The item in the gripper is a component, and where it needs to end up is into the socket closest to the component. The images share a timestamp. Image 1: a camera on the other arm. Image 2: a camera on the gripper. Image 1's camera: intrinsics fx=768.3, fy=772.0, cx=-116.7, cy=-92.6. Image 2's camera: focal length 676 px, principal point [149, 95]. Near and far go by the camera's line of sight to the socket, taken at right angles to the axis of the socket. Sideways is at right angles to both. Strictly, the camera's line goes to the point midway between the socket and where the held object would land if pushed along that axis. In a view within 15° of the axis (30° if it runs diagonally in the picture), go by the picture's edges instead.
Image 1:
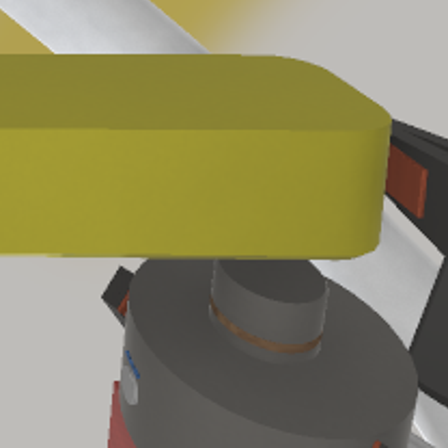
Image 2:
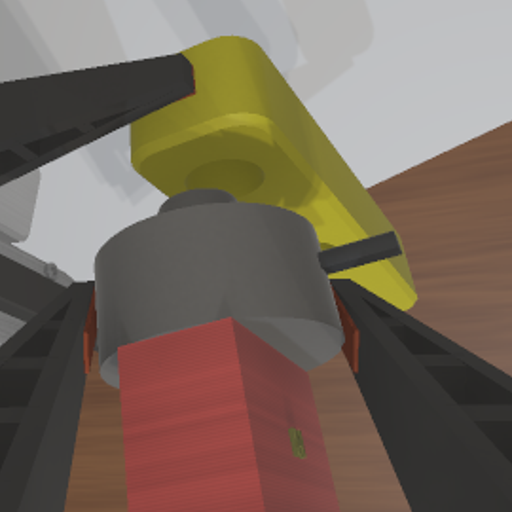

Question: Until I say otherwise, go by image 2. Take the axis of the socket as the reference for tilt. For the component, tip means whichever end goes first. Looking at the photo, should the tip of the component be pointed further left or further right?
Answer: It should be pointed further right.
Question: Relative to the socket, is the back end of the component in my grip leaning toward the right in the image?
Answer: Yes
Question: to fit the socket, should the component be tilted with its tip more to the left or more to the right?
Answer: right
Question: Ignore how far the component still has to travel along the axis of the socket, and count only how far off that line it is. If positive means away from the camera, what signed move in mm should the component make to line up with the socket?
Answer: +3 mm
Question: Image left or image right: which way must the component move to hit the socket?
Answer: Image right
